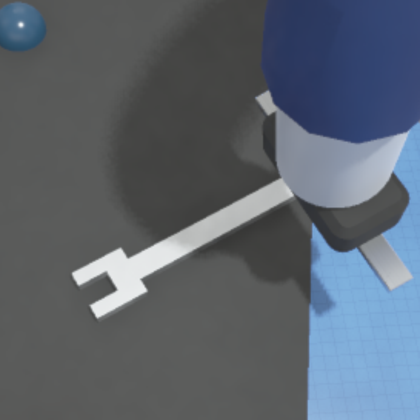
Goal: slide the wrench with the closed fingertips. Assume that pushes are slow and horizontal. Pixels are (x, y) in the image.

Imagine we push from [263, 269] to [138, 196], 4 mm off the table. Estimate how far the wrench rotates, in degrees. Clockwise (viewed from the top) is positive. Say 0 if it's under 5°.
-29
